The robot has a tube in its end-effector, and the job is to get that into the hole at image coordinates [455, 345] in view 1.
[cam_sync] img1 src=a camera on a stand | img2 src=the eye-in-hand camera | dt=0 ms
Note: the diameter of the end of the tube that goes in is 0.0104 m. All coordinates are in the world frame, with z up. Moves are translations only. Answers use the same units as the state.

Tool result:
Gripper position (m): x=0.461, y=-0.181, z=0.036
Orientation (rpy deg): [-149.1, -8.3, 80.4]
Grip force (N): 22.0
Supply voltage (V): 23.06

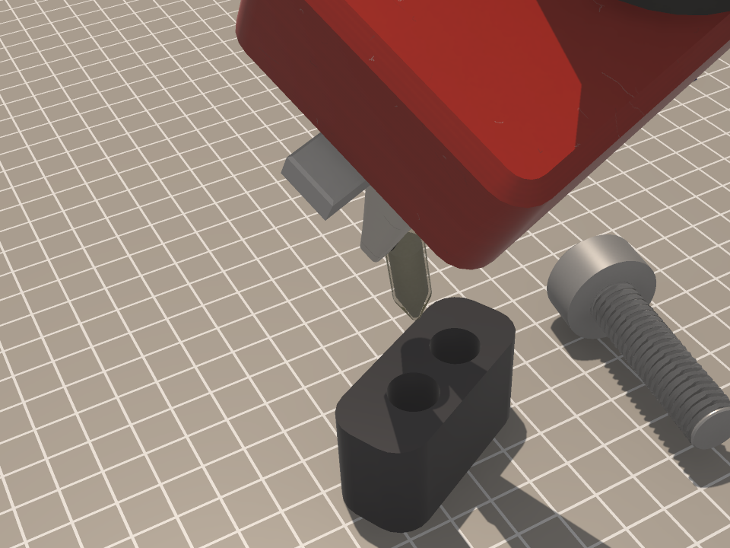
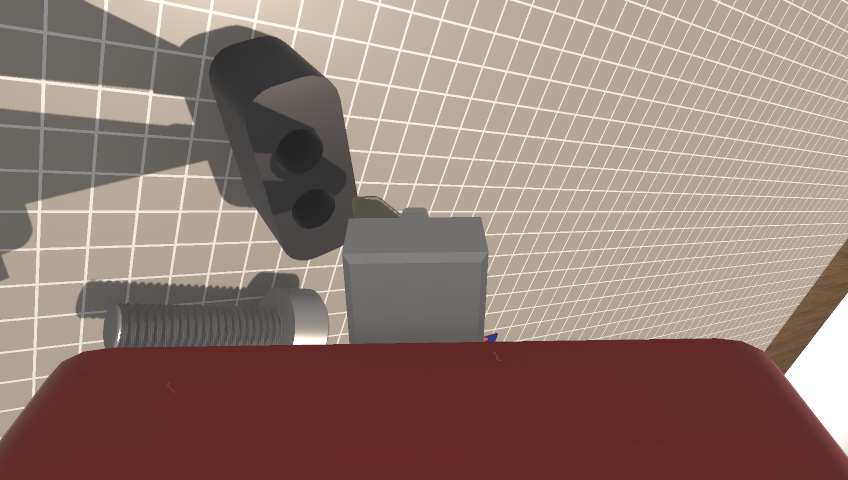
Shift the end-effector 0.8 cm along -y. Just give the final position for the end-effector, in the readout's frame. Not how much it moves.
x=0.461, y=-0.189, z=0.036
